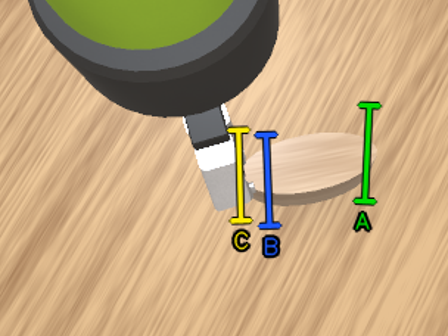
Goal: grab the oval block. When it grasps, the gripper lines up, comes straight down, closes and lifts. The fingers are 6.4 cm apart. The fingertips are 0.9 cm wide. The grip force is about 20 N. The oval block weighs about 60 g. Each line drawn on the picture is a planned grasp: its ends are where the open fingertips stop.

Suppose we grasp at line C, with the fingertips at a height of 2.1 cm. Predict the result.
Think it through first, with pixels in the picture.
Open fingertips: [238, 130] and [241, 220]
Way in: clear.
The fingers overlap it by 1.6 cm from their tips.
They only catch its edge, so the first finger pushes it aside.
Answer: A finger catches its edge, and pushes it aside.
